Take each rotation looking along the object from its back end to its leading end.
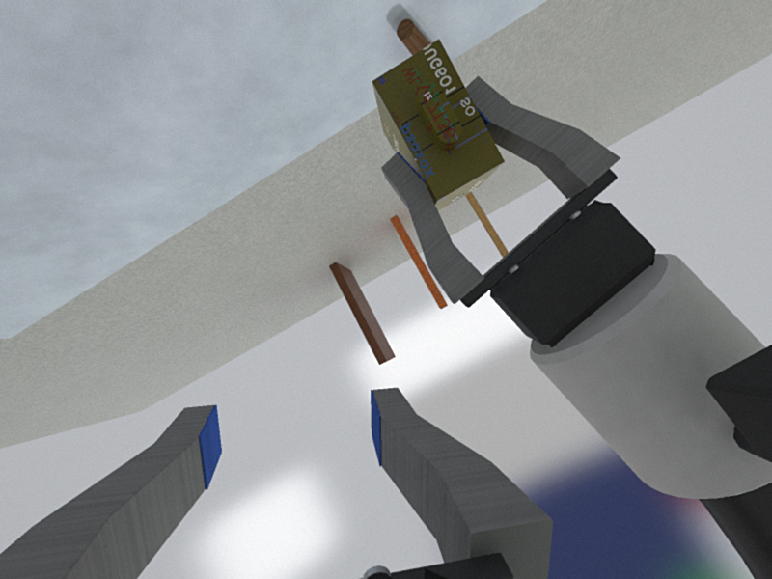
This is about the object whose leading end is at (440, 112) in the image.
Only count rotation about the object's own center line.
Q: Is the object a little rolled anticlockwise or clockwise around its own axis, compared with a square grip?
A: anticlockwise
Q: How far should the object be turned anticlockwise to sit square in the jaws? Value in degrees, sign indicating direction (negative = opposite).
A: -12.9
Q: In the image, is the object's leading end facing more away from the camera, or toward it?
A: toward
